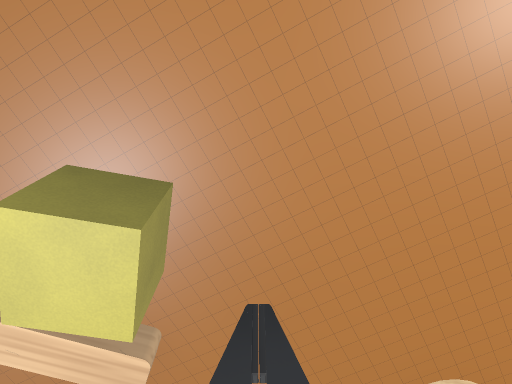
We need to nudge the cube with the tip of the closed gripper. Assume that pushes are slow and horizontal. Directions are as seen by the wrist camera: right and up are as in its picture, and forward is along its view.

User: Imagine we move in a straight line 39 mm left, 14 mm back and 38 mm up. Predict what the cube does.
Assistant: It slides, and turns counterclockwise by about 20° (seen from above).
